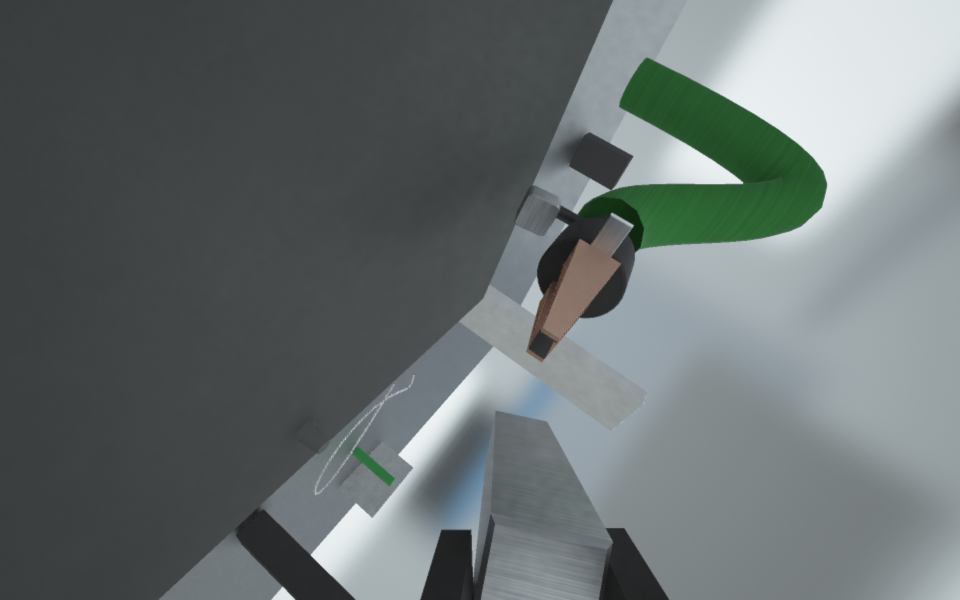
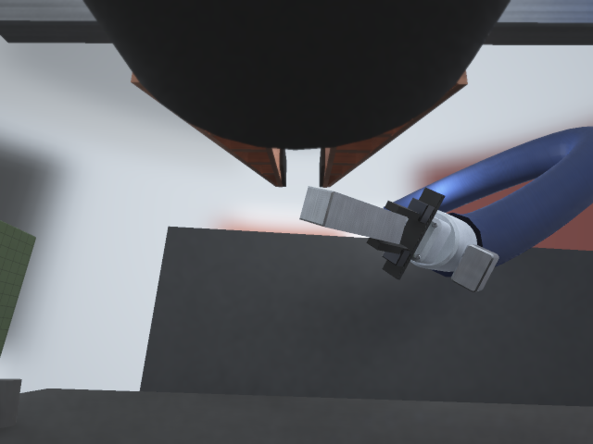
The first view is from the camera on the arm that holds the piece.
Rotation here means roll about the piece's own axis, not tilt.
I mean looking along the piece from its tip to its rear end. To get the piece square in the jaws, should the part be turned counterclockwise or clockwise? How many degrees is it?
Clockwise, 13 degrees

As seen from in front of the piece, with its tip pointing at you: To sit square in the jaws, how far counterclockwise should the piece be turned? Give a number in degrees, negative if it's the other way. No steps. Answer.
-13

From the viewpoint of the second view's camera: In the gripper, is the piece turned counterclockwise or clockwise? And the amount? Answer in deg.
Counterclockwise, 13 degrees

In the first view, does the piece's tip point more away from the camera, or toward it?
Away

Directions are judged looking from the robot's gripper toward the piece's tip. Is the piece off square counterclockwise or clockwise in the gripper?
Clockwise
